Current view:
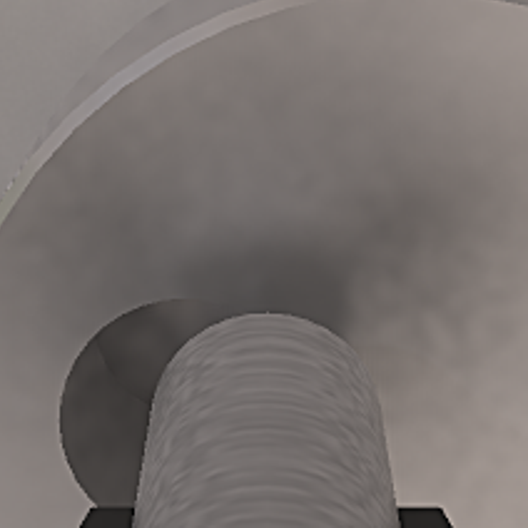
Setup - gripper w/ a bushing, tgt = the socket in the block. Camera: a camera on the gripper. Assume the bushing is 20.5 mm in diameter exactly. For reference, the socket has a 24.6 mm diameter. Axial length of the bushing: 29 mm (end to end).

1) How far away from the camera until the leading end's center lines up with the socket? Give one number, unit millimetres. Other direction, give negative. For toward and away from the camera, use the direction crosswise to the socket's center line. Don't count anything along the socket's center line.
5.6

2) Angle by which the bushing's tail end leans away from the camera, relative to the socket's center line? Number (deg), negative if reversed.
3

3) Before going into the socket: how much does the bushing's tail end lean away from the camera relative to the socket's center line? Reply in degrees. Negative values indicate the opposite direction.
3
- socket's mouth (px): x=186, y=421
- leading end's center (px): x=266, y=422
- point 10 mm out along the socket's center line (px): x=178, y=483
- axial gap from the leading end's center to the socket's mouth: 9.1 mm
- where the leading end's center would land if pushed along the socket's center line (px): x=266, y=370
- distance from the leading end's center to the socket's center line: 9.3 mm
